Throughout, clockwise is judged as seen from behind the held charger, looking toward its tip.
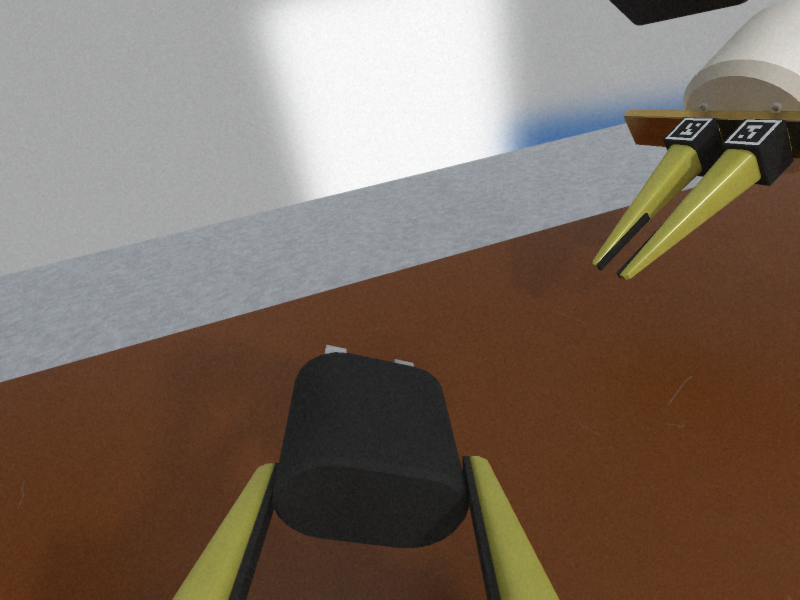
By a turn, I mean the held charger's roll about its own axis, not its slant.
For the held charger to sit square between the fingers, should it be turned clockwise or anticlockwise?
Anticlockwise
